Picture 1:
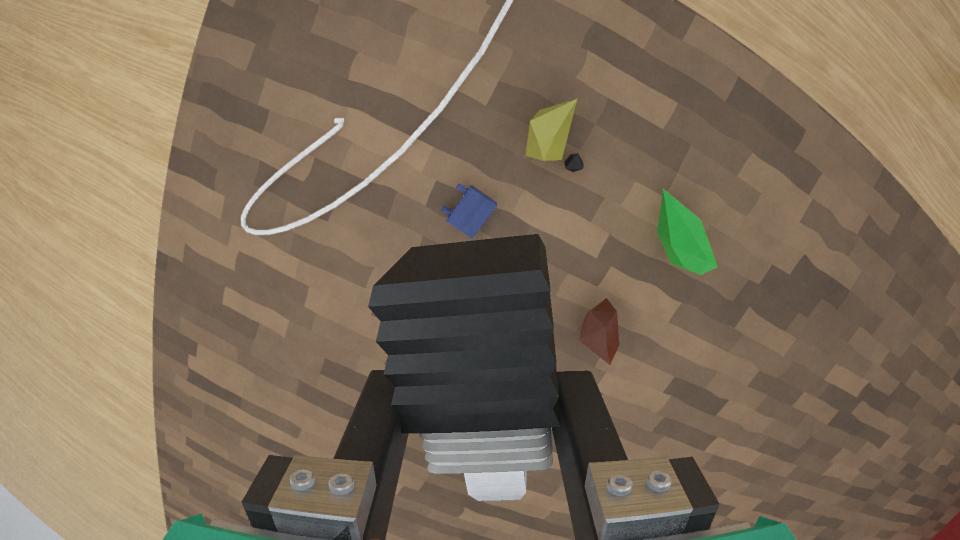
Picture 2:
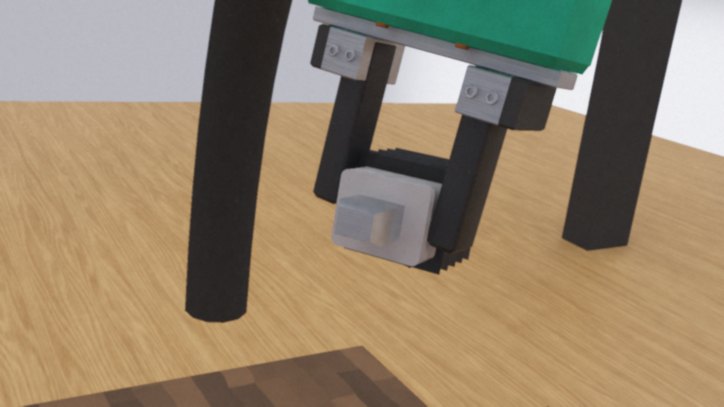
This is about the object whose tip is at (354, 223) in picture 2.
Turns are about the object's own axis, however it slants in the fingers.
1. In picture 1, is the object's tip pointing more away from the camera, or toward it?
away
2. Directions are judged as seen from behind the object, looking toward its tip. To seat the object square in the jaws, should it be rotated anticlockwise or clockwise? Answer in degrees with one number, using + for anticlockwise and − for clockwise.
6
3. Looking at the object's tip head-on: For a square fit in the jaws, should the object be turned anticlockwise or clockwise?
clockwise
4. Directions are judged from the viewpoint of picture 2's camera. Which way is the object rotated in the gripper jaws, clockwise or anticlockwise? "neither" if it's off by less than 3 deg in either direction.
anticlockwise
